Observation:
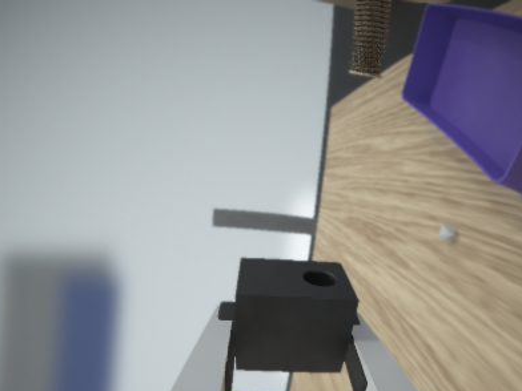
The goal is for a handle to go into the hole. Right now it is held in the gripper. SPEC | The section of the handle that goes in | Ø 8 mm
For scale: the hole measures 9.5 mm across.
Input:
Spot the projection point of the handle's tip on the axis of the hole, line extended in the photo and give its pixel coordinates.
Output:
x=340, y=74

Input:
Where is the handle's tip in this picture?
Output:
x=365, y=75

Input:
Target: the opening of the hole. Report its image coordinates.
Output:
x=319, y=277

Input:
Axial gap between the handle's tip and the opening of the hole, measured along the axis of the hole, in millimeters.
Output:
55.5 mm

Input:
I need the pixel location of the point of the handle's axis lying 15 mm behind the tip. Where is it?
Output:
x=371, y=16

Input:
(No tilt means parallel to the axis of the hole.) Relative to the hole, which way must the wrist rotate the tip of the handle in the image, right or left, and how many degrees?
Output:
Right, 2.6 degrees

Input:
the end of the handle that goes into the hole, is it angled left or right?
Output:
left

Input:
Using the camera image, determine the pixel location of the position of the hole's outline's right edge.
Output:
x=336, y=280

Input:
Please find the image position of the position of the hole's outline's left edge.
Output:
x=303, y=274

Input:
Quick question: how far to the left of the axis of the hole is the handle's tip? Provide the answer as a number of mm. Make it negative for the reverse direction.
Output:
-5.8

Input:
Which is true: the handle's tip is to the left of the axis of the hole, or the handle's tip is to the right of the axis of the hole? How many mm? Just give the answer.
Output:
Right, 5.8 mm

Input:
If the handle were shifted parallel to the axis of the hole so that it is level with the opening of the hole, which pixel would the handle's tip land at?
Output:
x=339, y=285

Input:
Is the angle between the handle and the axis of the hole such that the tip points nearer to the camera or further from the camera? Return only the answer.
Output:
Further

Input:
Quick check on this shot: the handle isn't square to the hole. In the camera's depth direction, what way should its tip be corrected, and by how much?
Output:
Toward the camera, 12.5°
